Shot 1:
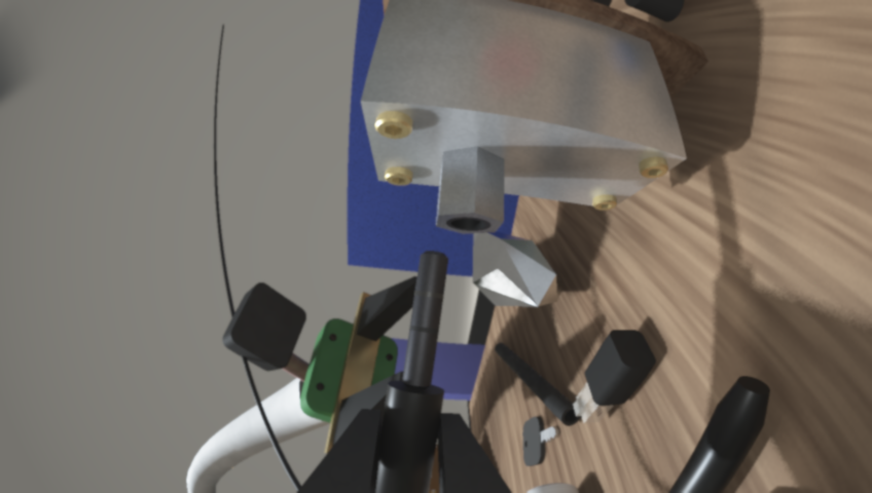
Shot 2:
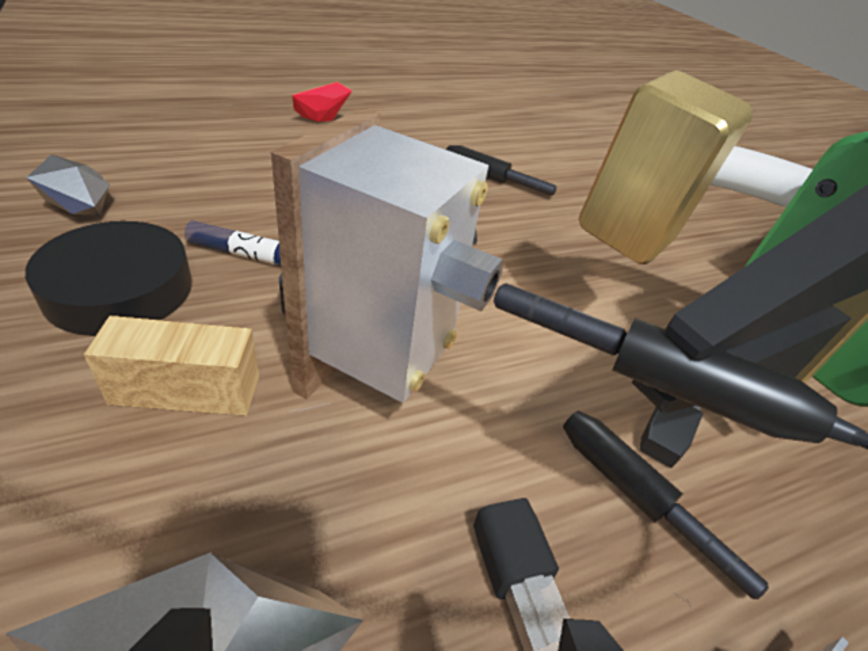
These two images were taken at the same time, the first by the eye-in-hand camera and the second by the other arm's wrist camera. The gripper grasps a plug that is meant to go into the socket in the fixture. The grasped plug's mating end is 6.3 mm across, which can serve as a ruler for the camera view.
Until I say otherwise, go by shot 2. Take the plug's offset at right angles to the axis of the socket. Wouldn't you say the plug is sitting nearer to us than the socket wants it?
Yes

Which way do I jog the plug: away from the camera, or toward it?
away

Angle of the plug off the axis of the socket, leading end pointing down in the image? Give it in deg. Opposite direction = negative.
1

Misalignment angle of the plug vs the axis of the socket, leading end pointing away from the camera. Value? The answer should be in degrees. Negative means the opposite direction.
3

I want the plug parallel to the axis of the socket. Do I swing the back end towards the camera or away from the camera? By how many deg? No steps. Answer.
3° away

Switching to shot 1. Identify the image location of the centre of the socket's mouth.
x=468, y=224

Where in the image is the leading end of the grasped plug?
x=435, y=253

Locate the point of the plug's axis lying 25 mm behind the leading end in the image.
x=419, y=365

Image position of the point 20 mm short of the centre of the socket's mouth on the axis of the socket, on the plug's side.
x=461, y=325

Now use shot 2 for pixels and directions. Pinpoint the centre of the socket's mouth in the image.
x=491, y=285

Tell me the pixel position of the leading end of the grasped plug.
x=497, y=294

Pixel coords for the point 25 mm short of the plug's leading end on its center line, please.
x=600, y=335

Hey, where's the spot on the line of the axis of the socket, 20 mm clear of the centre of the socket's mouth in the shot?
x=565, y=317

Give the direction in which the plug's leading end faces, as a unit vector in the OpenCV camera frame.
[-0.86, -0.38, 0.33]

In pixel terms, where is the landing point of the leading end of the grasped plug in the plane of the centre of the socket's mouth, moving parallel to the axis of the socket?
x=480, y=286

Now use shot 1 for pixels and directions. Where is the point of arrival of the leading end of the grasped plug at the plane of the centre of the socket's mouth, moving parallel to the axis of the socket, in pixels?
x=436, y=233
